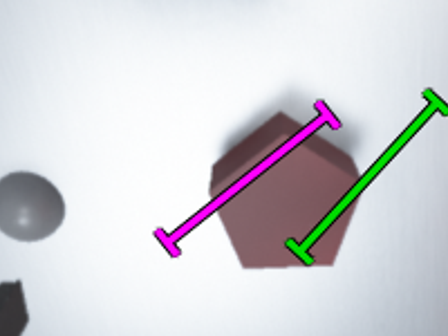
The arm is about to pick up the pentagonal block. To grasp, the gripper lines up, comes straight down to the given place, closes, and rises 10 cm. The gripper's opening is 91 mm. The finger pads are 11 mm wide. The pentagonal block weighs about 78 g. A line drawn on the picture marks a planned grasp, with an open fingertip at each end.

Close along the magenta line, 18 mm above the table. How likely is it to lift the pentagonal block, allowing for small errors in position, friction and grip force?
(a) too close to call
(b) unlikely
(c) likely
c
